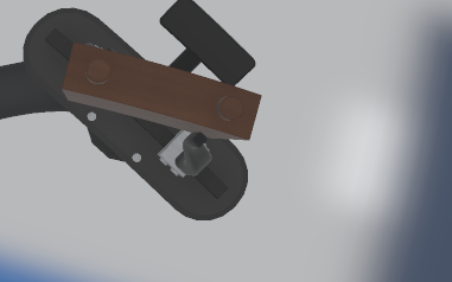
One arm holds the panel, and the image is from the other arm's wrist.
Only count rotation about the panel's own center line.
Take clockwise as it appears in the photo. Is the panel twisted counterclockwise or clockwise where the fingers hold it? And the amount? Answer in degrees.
29° counterclockwise

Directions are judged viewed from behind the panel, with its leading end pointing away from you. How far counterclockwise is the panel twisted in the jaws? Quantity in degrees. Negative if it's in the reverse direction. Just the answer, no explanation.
-29

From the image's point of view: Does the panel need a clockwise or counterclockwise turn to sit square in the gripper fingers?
clockwise
